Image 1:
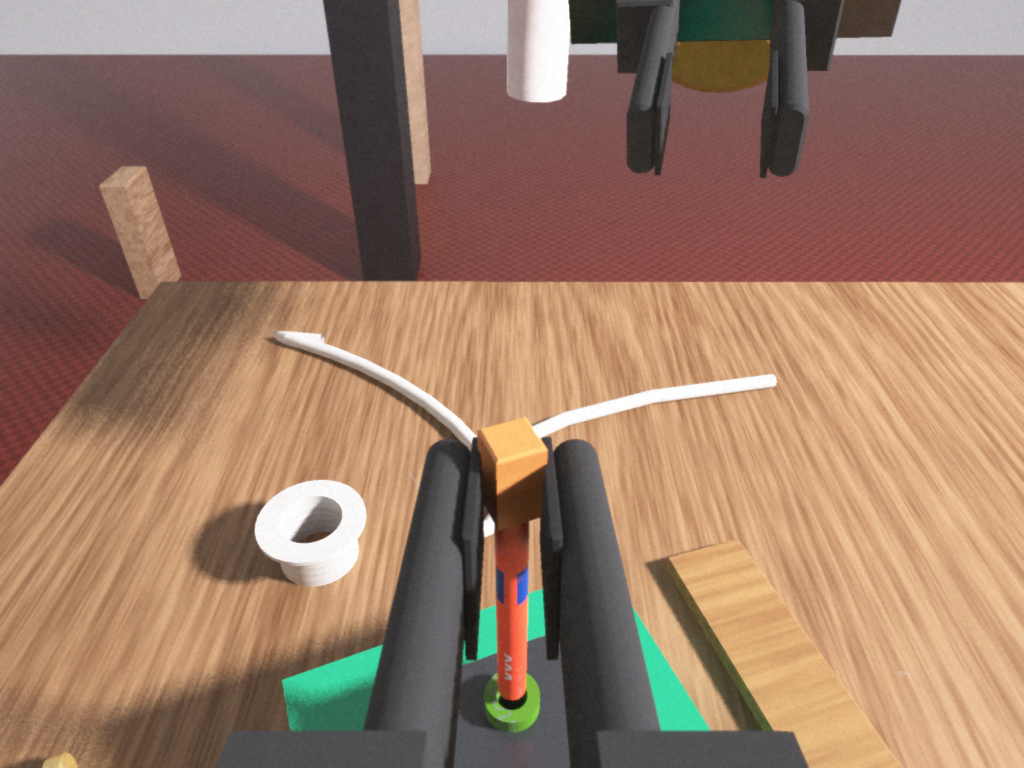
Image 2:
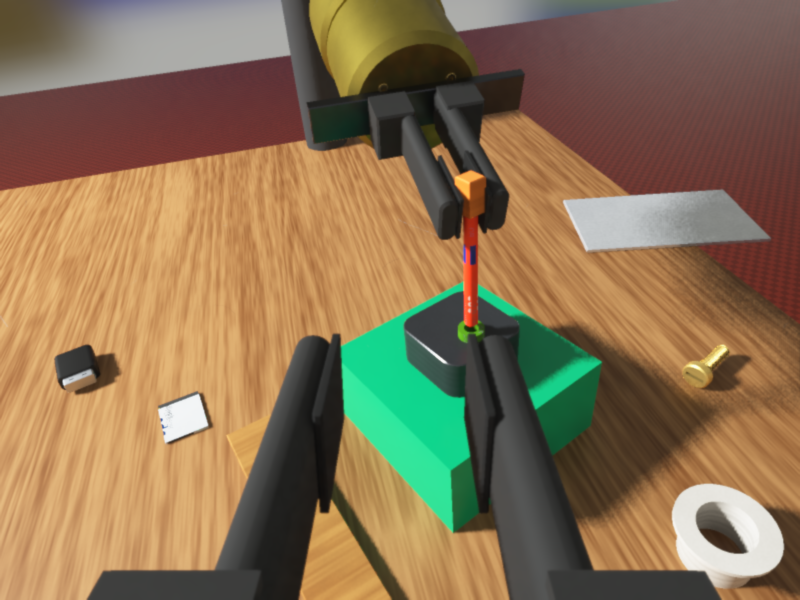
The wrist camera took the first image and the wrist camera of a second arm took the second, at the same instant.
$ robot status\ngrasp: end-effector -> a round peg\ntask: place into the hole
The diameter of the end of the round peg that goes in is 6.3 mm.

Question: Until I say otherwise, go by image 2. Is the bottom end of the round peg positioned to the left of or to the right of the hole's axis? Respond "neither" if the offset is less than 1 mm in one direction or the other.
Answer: neither
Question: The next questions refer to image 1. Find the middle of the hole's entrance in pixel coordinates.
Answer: [511, 695]
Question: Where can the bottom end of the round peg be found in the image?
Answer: [511, 688]
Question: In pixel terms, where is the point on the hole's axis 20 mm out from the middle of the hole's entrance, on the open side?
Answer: [511, 645]
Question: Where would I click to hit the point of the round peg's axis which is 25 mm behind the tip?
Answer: [511, 623]
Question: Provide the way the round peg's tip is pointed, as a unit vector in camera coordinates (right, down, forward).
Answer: [0.00, 0.79, 0.61]
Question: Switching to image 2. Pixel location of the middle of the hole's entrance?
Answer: [471, 327]
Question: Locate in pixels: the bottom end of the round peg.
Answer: [471, 323]
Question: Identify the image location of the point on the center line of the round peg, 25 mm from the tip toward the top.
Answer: [471, 280]
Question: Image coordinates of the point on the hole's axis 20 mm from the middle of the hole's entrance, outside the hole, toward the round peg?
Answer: [471, 294]
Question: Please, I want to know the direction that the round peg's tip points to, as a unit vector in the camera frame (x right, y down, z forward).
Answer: [0.08, 0.80, 0.59]
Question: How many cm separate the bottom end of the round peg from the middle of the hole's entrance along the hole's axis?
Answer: 0.29 cm
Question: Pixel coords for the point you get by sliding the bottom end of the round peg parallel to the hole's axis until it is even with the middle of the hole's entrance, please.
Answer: [471, 327]
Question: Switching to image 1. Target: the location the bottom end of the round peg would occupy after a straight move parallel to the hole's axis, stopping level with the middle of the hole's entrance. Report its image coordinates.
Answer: [511, 694]
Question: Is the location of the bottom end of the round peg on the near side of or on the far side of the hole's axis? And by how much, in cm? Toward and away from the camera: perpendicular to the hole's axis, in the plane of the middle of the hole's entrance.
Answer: 0.01 cm to the far side
